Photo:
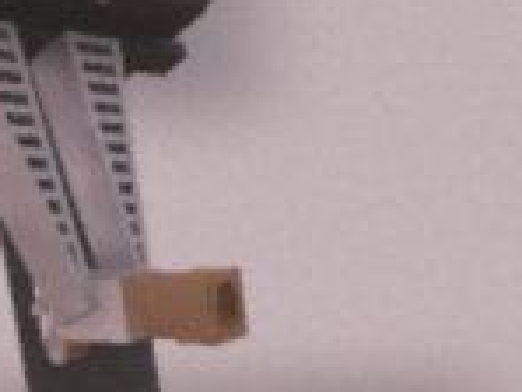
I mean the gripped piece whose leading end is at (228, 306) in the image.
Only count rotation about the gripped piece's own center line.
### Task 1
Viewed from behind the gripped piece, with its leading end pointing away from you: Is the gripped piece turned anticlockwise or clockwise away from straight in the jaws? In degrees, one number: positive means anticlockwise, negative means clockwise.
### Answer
-8
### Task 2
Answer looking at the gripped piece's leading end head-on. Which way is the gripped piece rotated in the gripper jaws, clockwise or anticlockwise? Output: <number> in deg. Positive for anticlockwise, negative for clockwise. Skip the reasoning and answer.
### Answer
8
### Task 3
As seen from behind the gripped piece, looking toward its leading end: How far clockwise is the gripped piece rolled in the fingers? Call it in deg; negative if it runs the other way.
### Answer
8
